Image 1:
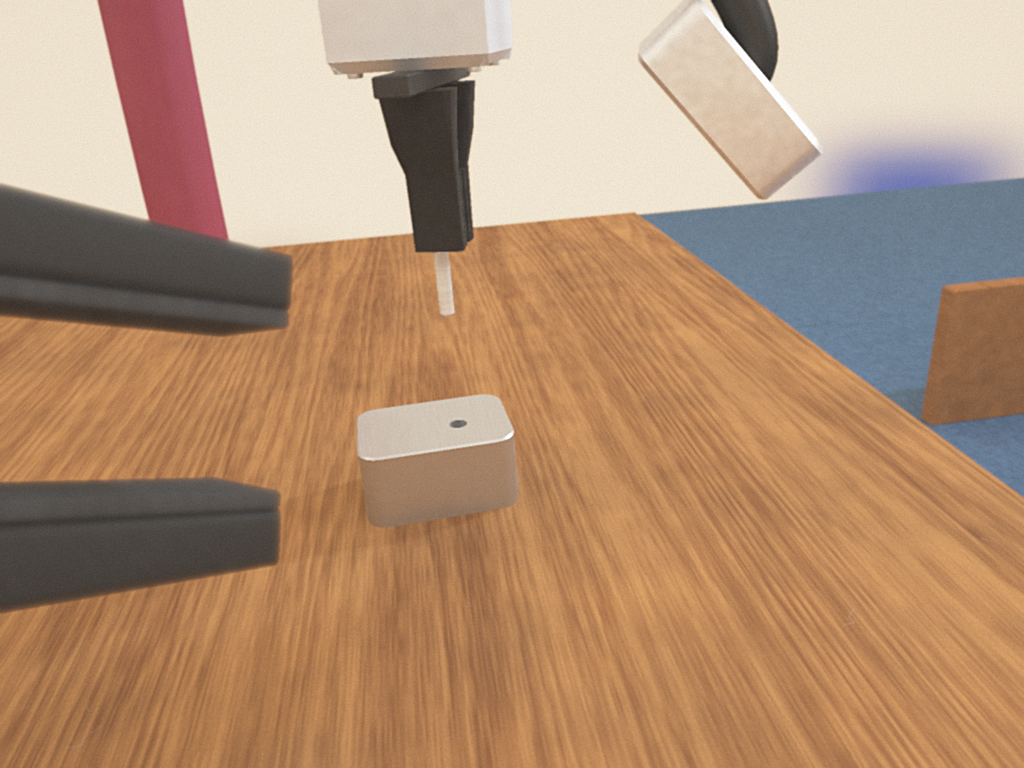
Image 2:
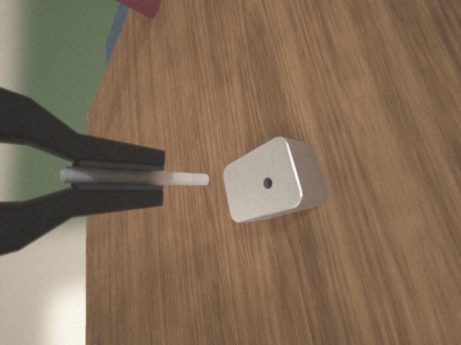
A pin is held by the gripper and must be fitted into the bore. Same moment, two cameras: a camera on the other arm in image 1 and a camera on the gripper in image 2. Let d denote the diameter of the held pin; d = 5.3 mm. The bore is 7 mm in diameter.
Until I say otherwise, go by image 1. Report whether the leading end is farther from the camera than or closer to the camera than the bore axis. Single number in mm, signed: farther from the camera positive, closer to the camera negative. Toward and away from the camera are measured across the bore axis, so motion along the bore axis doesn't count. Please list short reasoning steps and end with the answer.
Image 1: leading end at (447, 314), bore at (458, 423)
Image 2: leading end at (207, 179), bore at (267, 183)
Let g be the gap along the axis, d the offset away from image 1's camera, and s the offset to the right in image 1
s ≈ 0.3 mm
In image 1 it looks 40.1 mm out along the axis: 0.89 g + 0.45 d = 40.1
In image 2 it looks -0.8 mm across the axis (down is positive): -0.97 d - 0.25 s = -0.8
Solving: g = 44.7 mm, d = 0.7 mm
Answer: 0.7
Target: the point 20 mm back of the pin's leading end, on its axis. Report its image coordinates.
(441, 261)
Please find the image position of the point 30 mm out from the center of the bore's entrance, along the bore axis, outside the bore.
(450, 352)
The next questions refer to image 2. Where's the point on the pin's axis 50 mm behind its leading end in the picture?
(80, 175)
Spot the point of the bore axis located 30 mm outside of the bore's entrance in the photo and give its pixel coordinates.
(230, 182)
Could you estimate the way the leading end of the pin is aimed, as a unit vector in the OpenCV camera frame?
[0.75, 0.05, 0.66]
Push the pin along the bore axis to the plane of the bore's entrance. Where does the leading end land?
(267, 181)
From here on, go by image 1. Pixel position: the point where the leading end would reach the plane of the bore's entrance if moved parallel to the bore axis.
(458, 422)
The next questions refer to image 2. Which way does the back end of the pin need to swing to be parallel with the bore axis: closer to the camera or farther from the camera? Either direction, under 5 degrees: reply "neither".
neither
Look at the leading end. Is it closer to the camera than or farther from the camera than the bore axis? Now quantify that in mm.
closer, 0.1 mm
